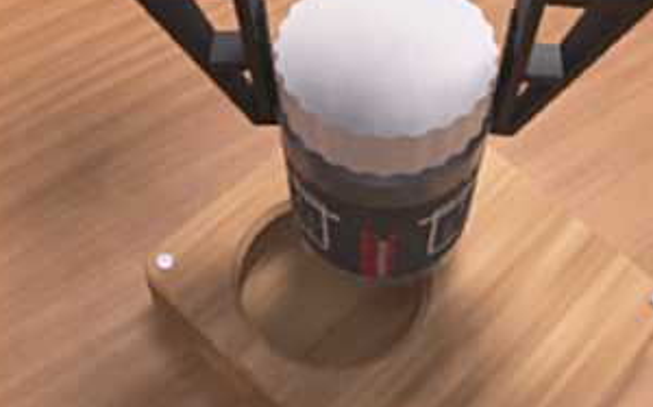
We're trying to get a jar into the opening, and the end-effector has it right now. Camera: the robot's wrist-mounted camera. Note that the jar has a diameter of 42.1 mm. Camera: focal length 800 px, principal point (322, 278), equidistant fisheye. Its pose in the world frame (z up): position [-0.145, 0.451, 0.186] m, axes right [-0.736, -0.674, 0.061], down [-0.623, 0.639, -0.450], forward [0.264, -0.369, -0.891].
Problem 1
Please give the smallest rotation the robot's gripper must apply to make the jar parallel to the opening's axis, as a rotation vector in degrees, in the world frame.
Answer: [6, -3, 0]
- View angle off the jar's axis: 29°

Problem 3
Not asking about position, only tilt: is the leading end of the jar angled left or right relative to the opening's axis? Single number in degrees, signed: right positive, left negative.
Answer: 5

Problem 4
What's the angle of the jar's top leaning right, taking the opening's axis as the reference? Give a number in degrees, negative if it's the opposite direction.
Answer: -5

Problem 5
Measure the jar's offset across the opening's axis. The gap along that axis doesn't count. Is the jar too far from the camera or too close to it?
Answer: Too far from the camera, by 19.0 mm.

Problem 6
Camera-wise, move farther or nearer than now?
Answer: Nearer
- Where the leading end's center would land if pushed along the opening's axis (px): (379, 215)
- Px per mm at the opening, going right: 4.3

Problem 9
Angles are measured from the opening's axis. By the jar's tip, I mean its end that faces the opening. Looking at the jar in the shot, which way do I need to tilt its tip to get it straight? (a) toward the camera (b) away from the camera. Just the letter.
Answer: a

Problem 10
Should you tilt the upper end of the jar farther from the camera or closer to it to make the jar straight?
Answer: farther

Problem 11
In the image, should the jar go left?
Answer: Yes

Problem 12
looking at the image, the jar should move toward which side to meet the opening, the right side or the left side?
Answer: the left side
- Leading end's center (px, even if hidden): (380, 210)
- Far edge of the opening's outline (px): (348, 199)

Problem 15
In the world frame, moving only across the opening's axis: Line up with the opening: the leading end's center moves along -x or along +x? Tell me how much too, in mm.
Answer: 3.0 mm -x

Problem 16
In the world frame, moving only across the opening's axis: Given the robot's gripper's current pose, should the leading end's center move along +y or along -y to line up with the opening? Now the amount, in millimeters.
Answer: 20.4 mm +y
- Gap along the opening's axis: 2.3 mm
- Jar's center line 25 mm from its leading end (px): (382, 155)
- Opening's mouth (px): (332, 276)

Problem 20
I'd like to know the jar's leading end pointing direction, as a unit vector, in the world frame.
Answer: [-0.04, -0.11, -0.99]
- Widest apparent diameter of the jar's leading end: 156 px
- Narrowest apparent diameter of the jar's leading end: 136 px
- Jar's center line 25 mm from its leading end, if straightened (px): (394, 150)
